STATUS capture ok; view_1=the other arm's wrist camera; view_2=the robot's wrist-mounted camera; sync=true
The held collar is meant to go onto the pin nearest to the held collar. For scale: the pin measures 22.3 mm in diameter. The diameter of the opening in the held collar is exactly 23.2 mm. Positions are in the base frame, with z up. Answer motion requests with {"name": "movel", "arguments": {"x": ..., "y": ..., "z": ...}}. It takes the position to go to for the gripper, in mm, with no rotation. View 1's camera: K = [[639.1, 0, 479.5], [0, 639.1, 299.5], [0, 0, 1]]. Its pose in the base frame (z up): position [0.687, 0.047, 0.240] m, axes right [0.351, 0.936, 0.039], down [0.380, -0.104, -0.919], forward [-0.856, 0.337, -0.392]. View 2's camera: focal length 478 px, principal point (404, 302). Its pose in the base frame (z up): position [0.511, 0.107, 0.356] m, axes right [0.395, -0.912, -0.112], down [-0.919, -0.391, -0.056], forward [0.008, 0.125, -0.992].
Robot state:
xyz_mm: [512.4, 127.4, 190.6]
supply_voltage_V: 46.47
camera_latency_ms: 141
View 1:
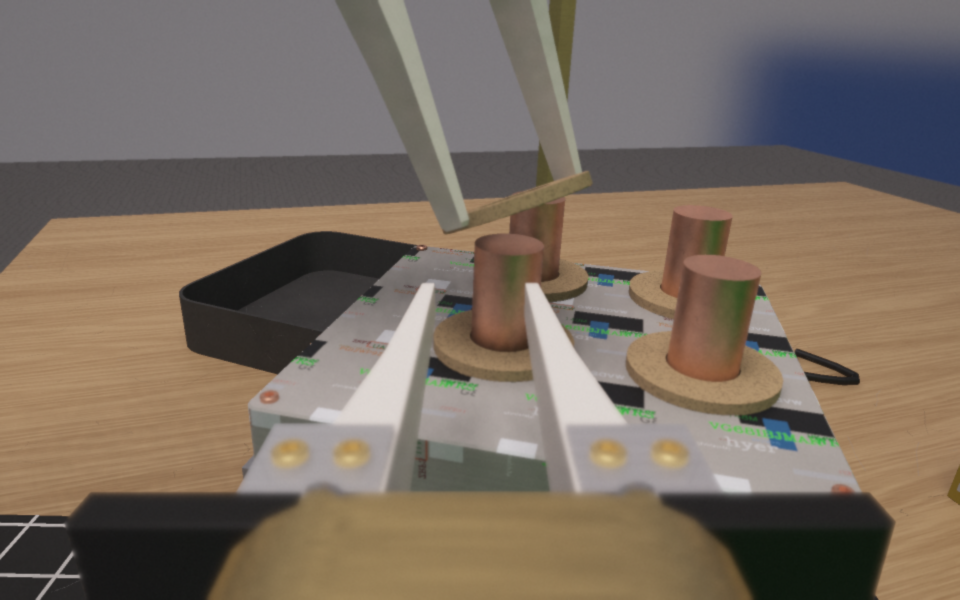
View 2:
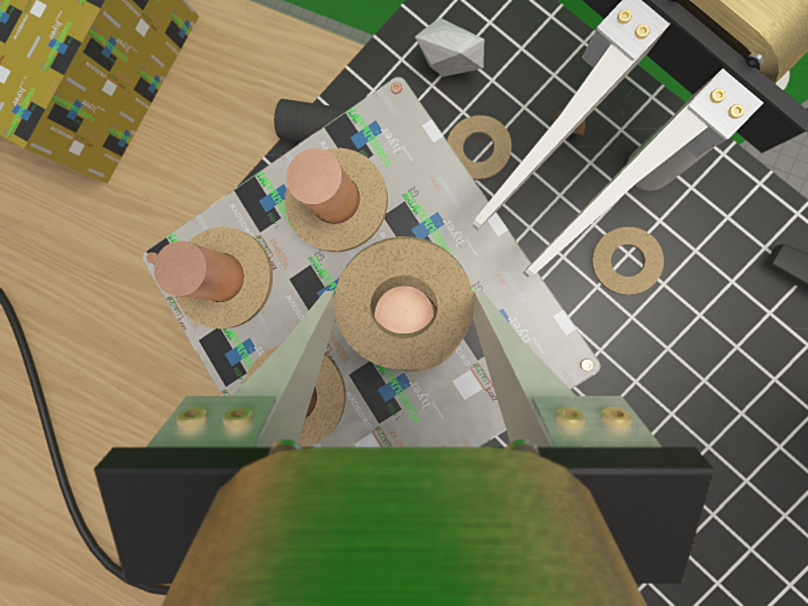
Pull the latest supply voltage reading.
46.47 V
